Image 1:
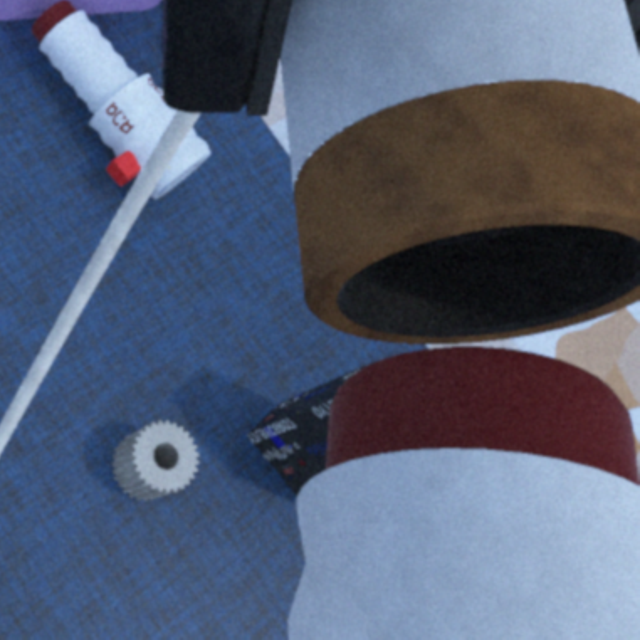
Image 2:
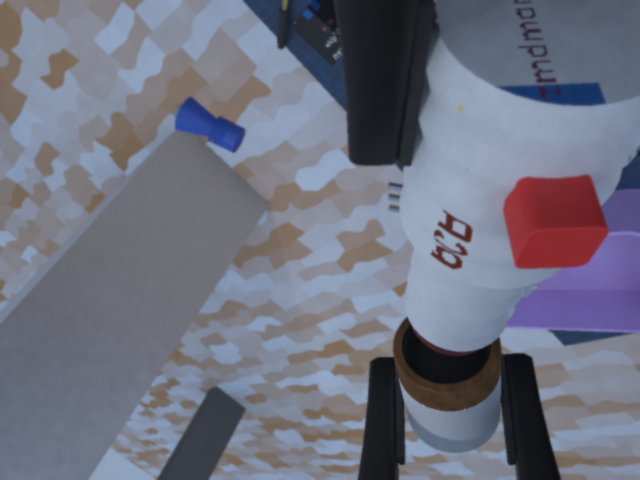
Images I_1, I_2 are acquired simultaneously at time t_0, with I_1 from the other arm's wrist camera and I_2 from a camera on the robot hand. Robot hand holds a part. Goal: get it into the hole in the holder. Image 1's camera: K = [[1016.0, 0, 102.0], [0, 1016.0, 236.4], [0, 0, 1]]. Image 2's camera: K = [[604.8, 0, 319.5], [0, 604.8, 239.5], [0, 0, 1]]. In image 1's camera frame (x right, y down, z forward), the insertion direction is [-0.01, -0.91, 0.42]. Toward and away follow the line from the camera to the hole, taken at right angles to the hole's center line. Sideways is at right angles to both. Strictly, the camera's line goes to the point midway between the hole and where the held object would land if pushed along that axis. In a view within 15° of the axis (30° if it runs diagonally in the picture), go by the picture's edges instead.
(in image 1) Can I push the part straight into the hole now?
Not yet. Swing the part's tail end 6.6° right and 12.9° farther from the camera, pivoting on its tip. Move the part 2.2 mm right and 1.0 mm closer to the camera. Then guide it straight in.
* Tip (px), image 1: (473, 412)
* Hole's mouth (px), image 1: (488, 288)
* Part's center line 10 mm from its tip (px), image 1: (477, 570)
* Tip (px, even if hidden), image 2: (451, 317)
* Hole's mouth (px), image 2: (445, 344)
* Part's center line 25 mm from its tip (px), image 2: (472, 258)
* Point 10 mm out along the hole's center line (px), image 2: (442, 318)
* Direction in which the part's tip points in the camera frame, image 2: [0.03, 0.53, 0.85]
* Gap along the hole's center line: 7.7 mm
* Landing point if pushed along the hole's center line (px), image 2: (453, 337)
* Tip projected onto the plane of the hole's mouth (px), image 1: (454, 298)
